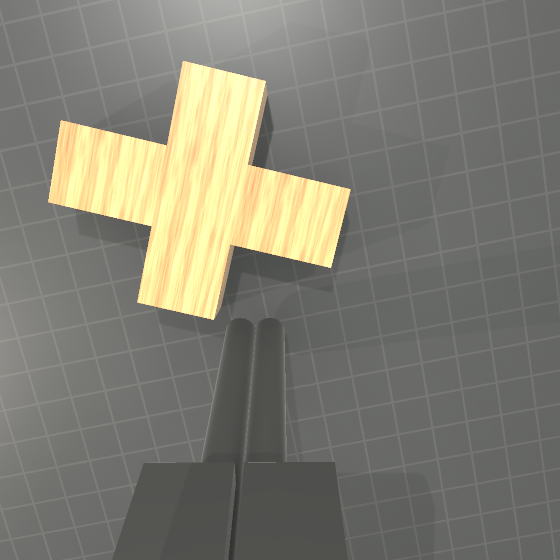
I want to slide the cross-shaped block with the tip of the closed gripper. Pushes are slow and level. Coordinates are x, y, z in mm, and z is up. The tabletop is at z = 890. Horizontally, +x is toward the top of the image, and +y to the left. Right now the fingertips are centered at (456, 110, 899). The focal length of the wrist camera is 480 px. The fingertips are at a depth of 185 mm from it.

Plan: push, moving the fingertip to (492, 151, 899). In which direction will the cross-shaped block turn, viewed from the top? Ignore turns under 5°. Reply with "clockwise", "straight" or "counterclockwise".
clockwise

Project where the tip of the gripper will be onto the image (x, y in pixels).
(143, 250)

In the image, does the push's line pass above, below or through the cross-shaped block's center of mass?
Below it

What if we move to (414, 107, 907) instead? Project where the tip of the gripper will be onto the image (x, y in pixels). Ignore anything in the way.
(262, 454)
